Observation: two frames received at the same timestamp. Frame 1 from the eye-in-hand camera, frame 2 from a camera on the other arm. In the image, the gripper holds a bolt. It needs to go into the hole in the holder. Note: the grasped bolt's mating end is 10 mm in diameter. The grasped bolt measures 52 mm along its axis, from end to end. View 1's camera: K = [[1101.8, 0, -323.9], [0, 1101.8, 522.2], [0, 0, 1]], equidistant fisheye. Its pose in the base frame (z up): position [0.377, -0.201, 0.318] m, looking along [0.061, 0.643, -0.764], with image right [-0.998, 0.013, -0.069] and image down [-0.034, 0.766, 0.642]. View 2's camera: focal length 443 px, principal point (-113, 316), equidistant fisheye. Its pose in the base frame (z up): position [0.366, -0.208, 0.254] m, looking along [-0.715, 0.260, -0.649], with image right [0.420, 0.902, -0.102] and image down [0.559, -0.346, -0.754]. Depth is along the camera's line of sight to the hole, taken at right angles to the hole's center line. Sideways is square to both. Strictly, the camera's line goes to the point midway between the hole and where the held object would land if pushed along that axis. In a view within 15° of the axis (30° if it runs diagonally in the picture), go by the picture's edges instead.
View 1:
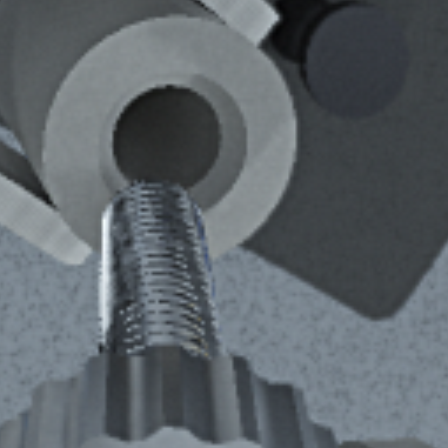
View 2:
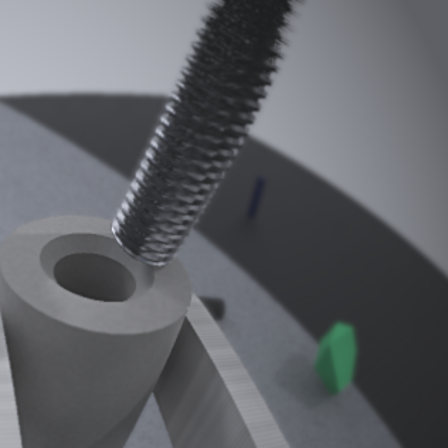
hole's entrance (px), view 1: (174, 148)
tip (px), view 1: (153, 224)
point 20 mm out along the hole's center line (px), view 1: (252, 239)
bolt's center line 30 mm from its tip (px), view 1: (162, 393)
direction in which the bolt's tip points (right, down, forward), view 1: [0.33, -0.63, 0.70]
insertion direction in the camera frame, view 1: [0.07, -0.64, 0.77]
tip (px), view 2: (142, 240)
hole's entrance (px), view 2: (97, 263)
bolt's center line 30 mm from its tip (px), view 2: (243, 34)
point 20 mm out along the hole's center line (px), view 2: (120, 109)
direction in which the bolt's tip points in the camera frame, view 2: [-0.04, 0.58, 0.81]
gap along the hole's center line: 0.2 cm
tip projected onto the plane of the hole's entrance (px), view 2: (139, 254)
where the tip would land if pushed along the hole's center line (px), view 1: (146, 215)

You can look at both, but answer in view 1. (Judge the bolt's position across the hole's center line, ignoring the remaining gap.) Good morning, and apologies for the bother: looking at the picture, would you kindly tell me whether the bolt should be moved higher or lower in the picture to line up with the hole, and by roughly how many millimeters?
Higher, by 7 mm

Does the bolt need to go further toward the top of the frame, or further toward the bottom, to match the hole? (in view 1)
Further toward the top

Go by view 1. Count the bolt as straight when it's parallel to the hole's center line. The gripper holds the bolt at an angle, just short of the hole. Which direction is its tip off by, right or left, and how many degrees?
Right, 16 degrees

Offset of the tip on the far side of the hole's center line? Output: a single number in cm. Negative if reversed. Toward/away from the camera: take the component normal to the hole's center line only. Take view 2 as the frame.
0.5
